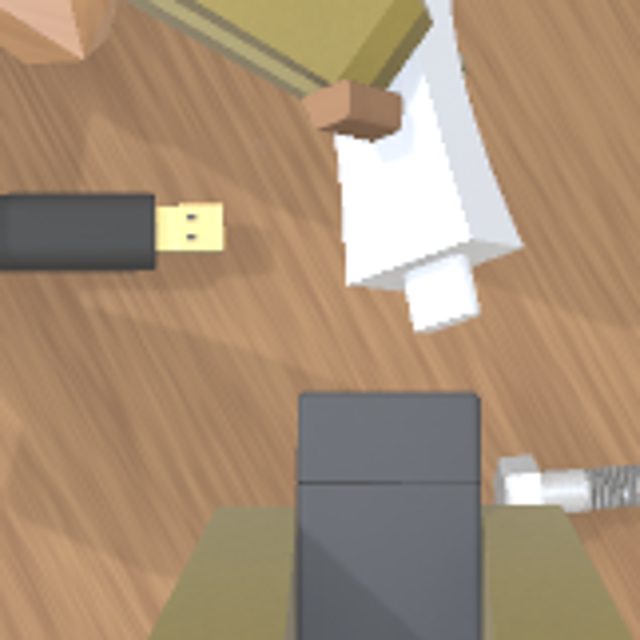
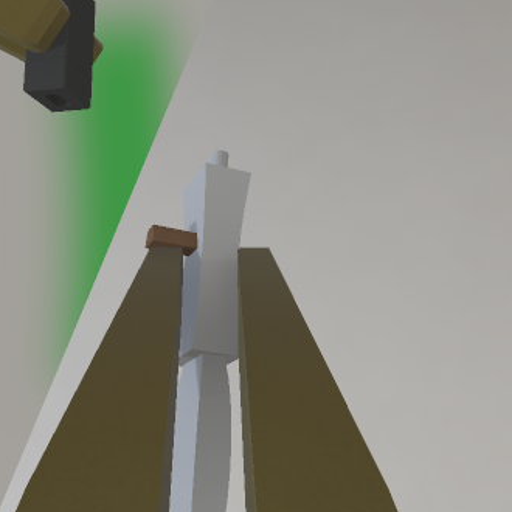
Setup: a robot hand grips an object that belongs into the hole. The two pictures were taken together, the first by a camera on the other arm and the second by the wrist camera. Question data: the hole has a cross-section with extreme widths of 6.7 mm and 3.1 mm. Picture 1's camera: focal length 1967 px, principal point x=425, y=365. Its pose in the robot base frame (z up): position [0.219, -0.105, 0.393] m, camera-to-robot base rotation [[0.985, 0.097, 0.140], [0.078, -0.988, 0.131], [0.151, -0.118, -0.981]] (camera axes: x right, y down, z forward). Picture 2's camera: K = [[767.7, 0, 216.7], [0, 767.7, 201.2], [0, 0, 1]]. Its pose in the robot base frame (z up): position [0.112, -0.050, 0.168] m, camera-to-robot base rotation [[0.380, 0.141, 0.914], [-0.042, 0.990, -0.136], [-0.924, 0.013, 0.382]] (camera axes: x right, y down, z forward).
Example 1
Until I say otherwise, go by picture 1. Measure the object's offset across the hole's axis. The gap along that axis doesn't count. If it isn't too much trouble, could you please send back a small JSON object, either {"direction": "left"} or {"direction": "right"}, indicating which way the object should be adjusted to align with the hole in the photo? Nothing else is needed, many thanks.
{"direction": "left"}

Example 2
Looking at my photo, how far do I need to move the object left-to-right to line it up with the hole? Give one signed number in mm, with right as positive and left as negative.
-4.7 mm

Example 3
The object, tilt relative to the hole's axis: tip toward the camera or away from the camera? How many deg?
away, 0.5 degrees

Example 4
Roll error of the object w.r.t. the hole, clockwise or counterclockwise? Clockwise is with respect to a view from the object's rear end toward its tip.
clockwise

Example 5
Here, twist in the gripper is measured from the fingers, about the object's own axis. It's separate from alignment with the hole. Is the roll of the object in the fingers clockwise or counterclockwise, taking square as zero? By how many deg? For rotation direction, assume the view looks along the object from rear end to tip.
clockwise, 20.0 degrees

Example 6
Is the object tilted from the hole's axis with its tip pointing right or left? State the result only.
right

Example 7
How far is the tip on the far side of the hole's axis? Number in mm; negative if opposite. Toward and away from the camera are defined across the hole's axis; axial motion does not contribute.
+31.6

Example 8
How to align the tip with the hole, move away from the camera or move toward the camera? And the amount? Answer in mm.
toward, 31.6 mm

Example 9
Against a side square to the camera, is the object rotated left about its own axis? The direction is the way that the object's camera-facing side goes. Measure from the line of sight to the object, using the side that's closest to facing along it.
yes
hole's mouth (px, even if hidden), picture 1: x=388, y=401
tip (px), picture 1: x=447, y=323
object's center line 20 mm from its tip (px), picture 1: x=400, y=109
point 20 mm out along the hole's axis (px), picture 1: x=387, y=130
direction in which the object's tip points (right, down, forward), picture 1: [0.21, 0.96, -0.18]
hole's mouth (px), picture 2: x=57, y=100
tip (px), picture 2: x=217, y=157
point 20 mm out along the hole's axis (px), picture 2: x=52, y=198
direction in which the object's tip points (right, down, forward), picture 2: [0.06, -0.91, 0.41]
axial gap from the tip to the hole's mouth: 12.4 mm
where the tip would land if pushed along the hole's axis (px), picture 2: x=218, y=96
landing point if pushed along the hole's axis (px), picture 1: x=449, y=463

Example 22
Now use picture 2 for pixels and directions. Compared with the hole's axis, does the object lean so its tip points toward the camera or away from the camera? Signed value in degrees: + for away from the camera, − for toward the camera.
+10.8

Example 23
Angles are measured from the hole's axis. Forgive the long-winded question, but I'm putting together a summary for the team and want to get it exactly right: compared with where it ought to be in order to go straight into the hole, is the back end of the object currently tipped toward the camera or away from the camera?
Toward
